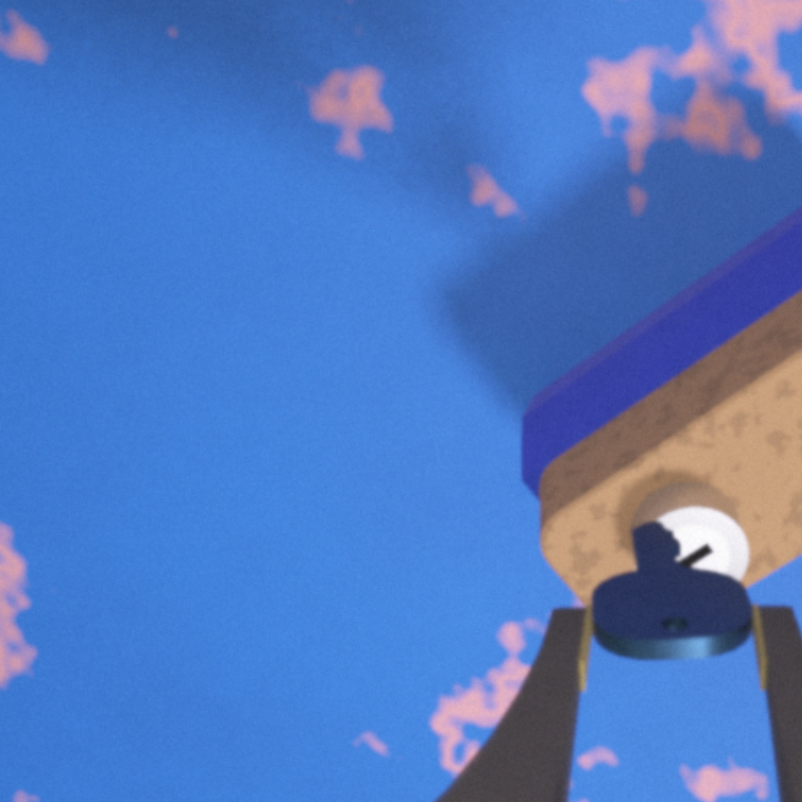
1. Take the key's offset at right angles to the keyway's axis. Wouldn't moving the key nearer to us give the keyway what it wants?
No
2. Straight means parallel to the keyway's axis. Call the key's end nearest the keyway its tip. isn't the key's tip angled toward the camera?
no
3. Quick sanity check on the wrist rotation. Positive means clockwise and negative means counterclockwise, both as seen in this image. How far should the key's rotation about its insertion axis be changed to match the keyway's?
-33°
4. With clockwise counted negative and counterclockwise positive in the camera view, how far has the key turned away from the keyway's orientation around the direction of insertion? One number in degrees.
-33°
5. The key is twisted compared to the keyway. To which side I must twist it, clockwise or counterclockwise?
Counterclockwise
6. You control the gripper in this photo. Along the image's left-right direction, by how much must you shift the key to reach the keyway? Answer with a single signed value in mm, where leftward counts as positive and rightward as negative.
-5.3 mm
